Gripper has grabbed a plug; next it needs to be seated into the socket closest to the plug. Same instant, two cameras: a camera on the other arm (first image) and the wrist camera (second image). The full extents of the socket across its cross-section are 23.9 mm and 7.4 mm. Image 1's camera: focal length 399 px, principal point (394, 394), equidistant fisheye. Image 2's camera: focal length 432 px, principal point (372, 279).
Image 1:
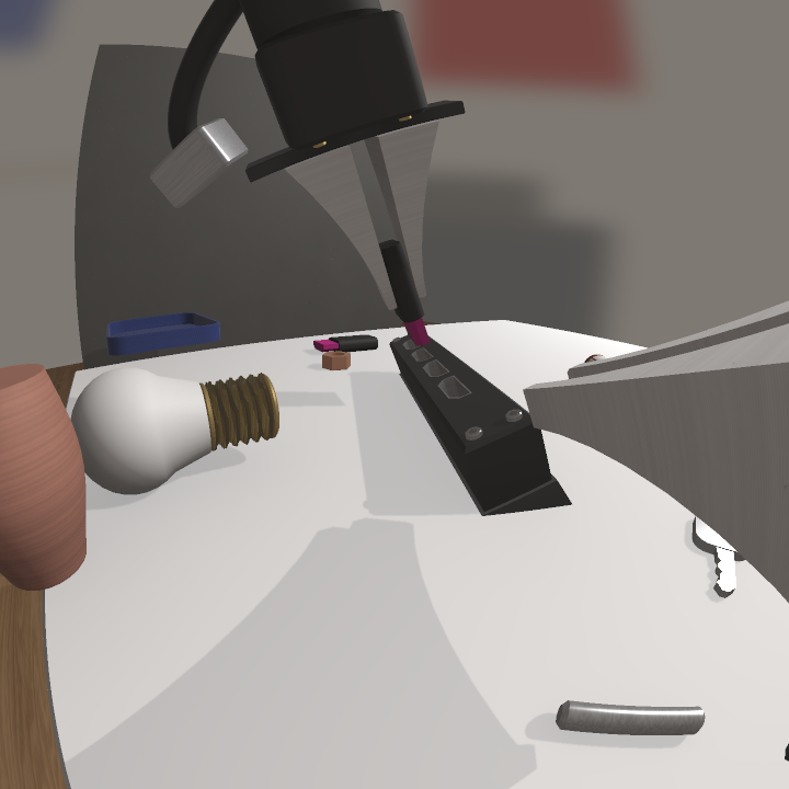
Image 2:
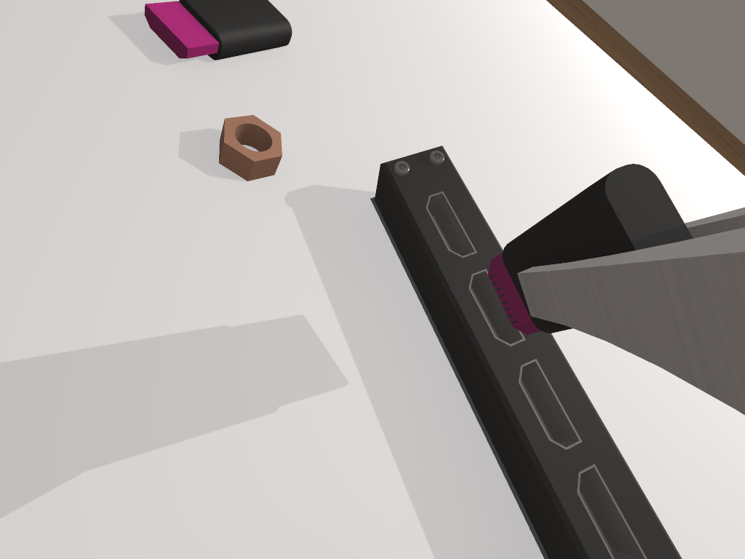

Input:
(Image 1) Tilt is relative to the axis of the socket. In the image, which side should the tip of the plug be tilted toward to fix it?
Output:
Right
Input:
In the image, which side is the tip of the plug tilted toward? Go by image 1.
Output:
Left
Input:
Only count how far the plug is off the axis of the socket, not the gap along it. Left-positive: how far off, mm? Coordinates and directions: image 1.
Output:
-1.6 mm
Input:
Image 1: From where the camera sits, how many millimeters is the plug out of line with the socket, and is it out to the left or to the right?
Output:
1.6 mm, to the right
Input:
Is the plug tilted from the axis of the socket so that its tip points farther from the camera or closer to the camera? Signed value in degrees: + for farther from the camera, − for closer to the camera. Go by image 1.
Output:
9.2
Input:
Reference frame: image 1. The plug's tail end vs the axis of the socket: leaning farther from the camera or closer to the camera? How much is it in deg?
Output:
Closer, 9.2°
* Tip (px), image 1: (418, 338)
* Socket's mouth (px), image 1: (421, 354)
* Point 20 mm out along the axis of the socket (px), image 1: (408, 321)
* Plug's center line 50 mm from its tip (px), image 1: (388, 251)
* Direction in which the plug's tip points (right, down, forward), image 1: [0.32, 0.82, 0.48]
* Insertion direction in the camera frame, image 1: [0.36, 0.87, 0.33]
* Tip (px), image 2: (509, 296)
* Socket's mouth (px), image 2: (493, 308)
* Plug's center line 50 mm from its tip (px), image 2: (641, 238)
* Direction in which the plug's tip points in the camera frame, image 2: [-0.16, 0.24, 0.96]
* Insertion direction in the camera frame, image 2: [-0.09, 0.39, 0.92]
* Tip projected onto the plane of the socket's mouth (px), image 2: (498, 307)
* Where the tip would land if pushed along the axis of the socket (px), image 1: (423, 353)
